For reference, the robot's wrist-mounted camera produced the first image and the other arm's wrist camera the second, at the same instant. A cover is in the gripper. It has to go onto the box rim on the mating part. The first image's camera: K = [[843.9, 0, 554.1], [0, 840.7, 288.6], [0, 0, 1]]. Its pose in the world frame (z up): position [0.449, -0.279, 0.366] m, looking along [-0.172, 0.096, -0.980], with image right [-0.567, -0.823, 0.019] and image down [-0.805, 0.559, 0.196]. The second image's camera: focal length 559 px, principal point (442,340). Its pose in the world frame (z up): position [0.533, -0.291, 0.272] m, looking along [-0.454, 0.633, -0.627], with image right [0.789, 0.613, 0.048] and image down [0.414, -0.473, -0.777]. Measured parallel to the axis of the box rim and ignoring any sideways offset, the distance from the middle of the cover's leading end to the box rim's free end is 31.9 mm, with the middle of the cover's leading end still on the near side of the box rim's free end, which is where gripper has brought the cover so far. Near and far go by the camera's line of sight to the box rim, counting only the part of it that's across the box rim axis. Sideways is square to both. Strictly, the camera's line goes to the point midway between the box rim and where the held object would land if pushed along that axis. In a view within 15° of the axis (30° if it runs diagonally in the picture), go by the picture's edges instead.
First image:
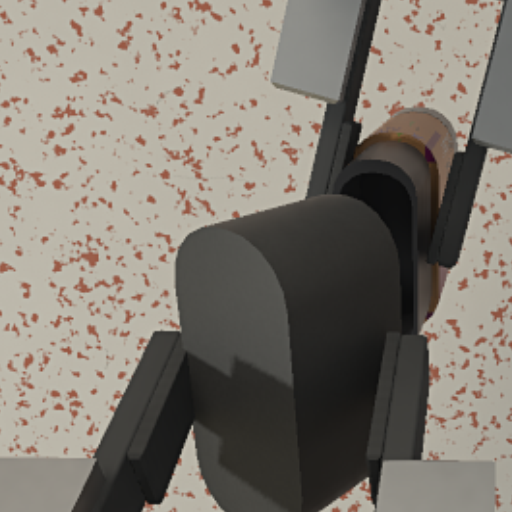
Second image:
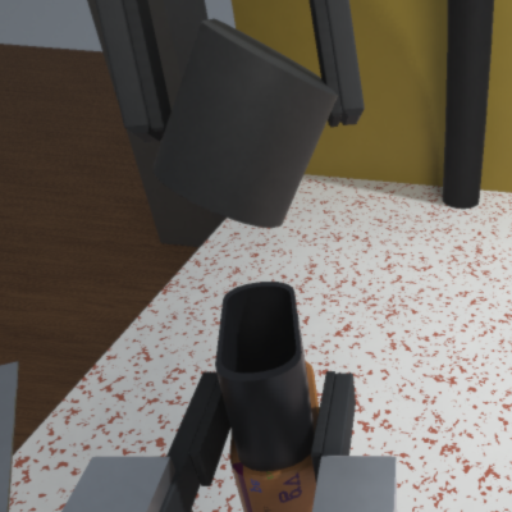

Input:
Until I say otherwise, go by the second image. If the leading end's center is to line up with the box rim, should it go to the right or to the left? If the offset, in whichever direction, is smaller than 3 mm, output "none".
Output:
none
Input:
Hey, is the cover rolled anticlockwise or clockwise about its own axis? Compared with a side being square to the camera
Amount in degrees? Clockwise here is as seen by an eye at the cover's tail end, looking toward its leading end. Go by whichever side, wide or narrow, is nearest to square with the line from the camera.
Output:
anticlockwise, 2.2°
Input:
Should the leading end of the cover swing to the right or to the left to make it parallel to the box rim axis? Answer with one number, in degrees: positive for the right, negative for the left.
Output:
+29.8
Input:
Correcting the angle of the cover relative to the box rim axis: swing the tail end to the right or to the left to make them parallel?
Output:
left
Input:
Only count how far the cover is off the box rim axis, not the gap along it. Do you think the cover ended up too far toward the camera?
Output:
No
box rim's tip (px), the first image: (376,265)
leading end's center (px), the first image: (351,336)
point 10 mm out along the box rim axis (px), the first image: (367,281)
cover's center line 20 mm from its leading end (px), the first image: (260,380)
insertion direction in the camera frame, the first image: [-0.02, -0.32, 0.95]
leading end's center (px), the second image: (225,176)
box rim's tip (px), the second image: (259,323)
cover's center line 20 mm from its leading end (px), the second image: (263,76)
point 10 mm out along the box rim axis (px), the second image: (251,283)
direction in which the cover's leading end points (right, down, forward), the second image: [-0.48, 0.82, 0.32]
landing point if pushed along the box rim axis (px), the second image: (253,319)
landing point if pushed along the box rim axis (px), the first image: (382,278)
